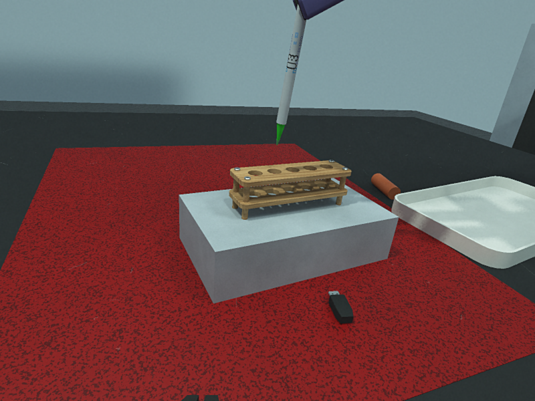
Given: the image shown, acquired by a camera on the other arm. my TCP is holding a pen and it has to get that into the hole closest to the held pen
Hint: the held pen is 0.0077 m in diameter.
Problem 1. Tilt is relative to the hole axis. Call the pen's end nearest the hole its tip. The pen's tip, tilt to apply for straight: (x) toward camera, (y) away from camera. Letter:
x

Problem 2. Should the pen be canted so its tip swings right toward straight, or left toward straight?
Right

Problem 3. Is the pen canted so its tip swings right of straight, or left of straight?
Left

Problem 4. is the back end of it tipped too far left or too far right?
right
